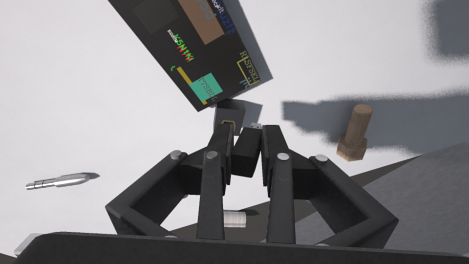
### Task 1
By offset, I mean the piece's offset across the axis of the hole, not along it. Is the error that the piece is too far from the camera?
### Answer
No
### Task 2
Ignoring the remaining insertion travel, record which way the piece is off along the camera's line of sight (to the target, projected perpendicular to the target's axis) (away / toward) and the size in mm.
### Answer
Toward, 10.9 mm
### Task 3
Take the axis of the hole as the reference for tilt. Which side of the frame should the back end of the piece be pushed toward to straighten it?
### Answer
Right
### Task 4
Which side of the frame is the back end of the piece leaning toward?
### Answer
Left
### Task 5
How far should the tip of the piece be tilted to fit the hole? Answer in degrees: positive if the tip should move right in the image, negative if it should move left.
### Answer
-17°
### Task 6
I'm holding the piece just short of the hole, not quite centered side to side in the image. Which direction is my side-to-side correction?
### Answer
Leftward.
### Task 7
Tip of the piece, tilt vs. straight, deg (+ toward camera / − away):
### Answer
-15°
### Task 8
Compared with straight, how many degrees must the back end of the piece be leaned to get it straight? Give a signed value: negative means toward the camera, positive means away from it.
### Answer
+15°
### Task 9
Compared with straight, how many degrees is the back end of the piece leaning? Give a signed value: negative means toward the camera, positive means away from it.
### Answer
-15°
